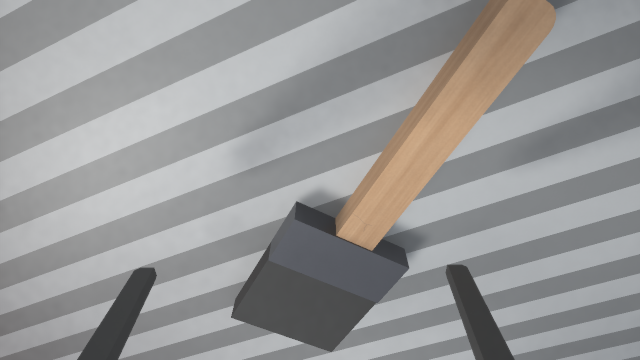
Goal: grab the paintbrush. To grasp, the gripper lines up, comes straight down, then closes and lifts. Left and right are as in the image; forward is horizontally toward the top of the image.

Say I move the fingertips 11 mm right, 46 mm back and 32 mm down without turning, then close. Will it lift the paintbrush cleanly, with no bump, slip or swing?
Yes.

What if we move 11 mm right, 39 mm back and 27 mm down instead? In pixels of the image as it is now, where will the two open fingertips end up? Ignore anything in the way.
(218, 289) and (441, 287)

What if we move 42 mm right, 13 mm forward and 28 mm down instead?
(277, 197) and (540, 194)

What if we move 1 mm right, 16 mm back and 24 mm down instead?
(185, 259) and (427, 256)
